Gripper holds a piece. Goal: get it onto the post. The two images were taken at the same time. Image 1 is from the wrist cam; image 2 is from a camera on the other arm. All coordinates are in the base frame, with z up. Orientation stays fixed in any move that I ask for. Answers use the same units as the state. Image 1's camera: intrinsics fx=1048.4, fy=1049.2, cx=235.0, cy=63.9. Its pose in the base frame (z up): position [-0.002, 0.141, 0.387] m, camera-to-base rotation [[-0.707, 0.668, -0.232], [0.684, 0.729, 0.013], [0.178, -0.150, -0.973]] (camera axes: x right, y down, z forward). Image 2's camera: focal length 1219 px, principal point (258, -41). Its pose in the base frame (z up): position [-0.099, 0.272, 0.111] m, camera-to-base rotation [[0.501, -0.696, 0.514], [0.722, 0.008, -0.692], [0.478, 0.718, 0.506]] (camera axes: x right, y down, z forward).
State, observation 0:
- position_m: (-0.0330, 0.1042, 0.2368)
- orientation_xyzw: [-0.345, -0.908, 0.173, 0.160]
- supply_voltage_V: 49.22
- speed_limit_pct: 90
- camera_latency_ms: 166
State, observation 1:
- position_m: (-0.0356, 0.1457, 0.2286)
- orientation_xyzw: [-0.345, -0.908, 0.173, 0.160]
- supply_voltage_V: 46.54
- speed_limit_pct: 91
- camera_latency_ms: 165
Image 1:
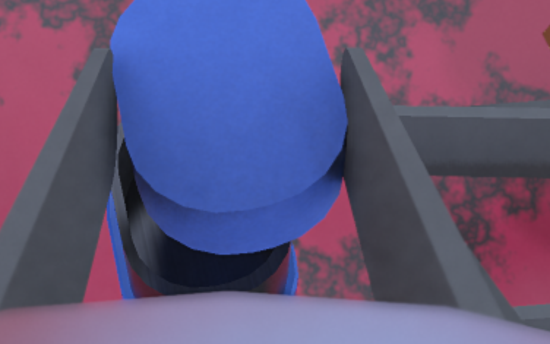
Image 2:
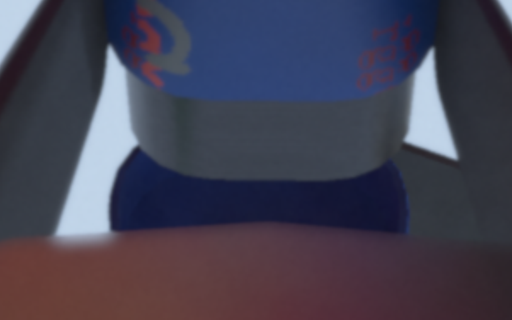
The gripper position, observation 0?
(-0.0330, 0.1042, 0.2368)
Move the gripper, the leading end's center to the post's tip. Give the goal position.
(-0.0268, 0.1500, 0.2161)
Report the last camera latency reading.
165 ms
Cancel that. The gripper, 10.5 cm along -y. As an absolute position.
(-0.0356, 0.0407, 0.2286)
